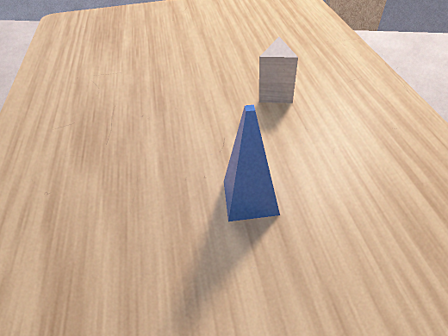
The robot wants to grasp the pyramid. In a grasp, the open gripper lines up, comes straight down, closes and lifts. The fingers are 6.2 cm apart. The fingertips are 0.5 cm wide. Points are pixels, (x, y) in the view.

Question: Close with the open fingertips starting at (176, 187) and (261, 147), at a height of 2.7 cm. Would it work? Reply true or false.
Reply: false
